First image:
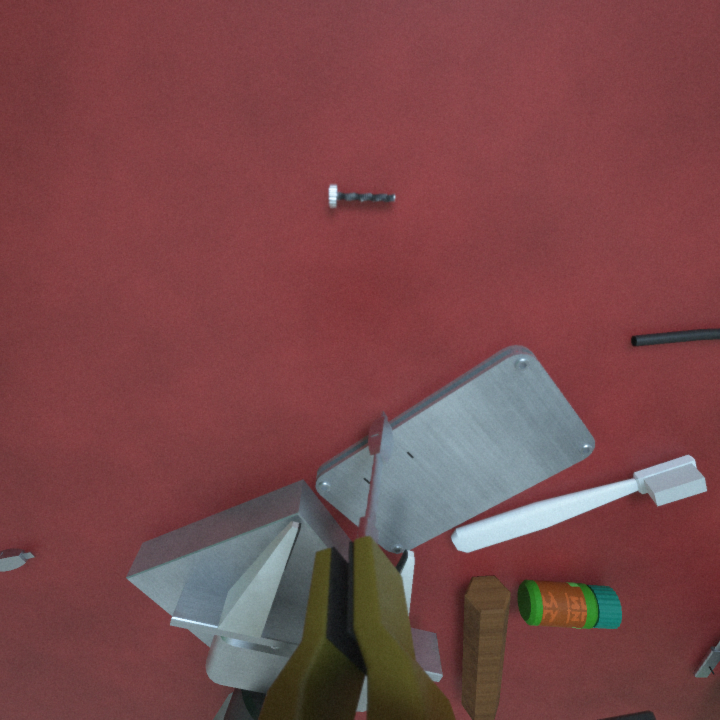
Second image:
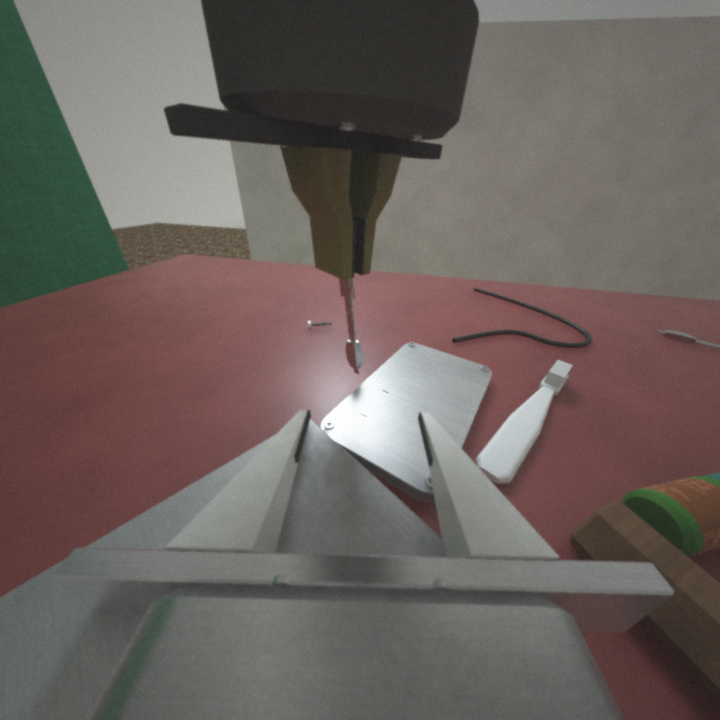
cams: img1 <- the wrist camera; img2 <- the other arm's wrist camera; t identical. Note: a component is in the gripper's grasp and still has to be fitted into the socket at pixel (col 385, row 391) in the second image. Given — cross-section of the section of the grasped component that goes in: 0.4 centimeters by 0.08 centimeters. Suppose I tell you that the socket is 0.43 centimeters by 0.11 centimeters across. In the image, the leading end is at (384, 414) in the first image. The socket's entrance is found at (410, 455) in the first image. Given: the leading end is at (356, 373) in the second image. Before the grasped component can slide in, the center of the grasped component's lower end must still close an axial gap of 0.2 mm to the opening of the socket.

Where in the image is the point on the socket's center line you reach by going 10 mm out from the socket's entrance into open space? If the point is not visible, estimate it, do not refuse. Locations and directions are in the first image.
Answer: (412, 471)
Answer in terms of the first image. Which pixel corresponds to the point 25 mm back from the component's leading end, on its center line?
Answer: (378, 457)
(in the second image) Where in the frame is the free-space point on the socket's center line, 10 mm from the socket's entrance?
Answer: (386, 378)
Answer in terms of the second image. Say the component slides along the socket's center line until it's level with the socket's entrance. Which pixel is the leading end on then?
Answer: (356, 373)
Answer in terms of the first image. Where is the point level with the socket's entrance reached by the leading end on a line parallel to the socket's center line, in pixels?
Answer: (384, 413)
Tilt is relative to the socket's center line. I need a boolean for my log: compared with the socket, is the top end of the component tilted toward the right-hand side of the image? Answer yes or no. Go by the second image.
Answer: no
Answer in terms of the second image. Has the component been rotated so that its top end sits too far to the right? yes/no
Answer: no
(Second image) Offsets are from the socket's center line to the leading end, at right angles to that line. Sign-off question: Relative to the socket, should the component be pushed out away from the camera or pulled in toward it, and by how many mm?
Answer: In toward the camera, 16 mm
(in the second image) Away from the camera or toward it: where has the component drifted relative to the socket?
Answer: Away from it
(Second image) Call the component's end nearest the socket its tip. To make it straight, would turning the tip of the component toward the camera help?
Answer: Yes
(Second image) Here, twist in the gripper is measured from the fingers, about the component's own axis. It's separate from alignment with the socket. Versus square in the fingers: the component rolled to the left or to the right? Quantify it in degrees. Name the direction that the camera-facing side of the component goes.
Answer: Hard to tell from this view: somewhere between 4° left and 27° right. A closer look or another angle would help.
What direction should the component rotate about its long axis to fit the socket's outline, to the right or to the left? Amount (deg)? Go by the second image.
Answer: Can't tell exactly from this view: probably between 6° left and 25° right. I'd look again from closer, or from another side.
